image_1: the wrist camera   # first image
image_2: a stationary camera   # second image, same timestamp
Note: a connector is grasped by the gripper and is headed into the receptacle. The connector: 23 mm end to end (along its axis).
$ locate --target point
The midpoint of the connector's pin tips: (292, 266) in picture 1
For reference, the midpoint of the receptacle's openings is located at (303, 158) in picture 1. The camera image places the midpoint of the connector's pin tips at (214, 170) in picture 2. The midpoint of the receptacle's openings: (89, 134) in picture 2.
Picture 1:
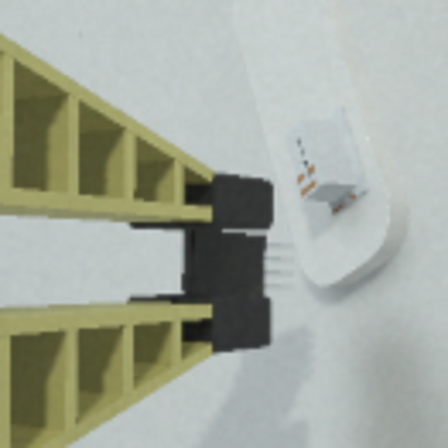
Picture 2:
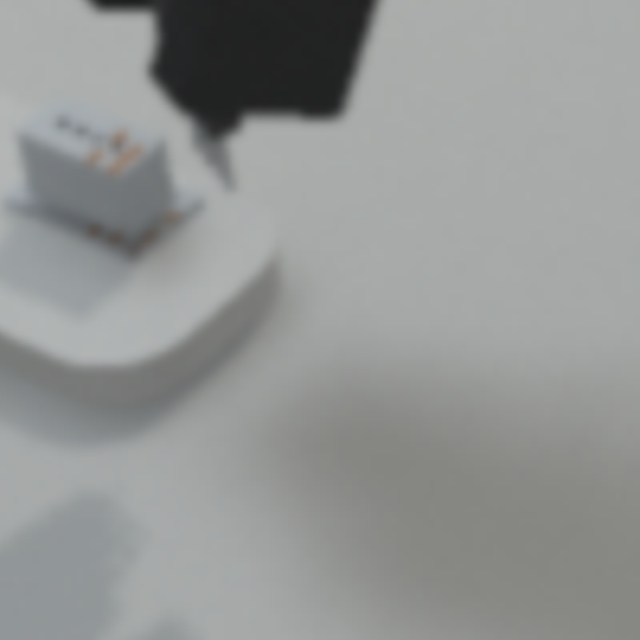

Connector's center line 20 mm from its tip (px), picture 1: (202, 262)
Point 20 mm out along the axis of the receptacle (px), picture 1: (217, 152)
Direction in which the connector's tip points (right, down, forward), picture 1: [0.85, 0.06, 0.52]
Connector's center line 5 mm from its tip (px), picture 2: (207, 130)
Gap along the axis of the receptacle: 6.8 mm
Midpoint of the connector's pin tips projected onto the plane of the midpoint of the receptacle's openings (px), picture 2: (223, 222)
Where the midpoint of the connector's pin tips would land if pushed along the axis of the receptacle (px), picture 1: (320, 267)

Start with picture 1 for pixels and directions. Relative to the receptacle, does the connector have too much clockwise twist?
Yes.

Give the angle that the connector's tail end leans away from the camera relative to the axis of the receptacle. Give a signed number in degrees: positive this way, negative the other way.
-0.2

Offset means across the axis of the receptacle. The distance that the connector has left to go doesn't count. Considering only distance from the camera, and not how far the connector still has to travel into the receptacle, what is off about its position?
It is too close to the camera

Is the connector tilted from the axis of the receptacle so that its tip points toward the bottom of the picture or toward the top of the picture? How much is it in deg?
Down, 2.1 degrees

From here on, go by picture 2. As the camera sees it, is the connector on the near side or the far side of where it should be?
the near side

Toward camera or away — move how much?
18.5 mm away from the camera.

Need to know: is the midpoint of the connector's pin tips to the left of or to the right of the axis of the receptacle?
Right
